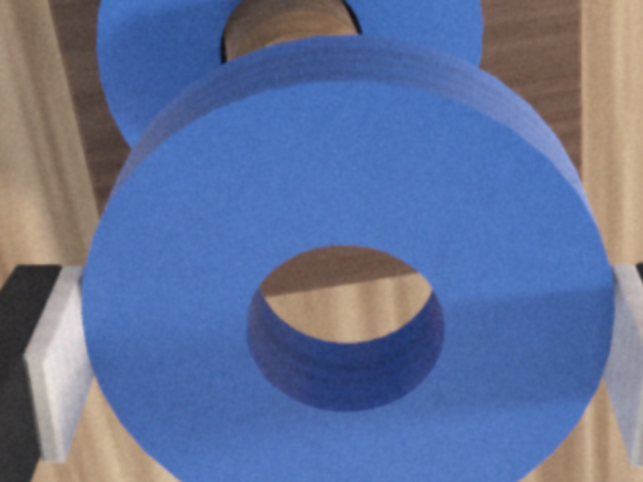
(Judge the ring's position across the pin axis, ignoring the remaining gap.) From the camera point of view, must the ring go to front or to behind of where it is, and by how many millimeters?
To front, 10.6 mm

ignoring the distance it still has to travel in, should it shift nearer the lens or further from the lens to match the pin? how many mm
nearer the lens, 10.6 mm

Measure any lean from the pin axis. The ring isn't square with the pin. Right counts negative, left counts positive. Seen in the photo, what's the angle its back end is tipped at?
8°
